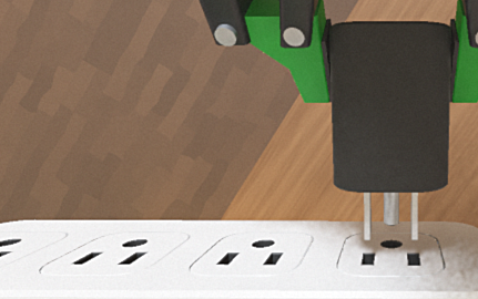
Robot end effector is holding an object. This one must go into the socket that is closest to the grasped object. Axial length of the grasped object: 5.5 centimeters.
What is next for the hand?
It's lined up and straight, so slide it straight in.
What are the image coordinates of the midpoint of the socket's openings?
[391, 251]
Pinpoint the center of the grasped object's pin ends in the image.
[391, 230]
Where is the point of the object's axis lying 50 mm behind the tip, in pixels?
[390, 52]
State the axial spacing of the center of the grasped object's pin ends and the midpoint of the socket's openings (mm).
6.6 mm
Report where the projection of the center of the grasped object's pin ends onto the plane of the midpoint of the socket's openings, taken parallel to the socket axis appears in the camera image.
[391, 251]
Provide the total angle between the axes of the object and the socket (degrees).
0.4°
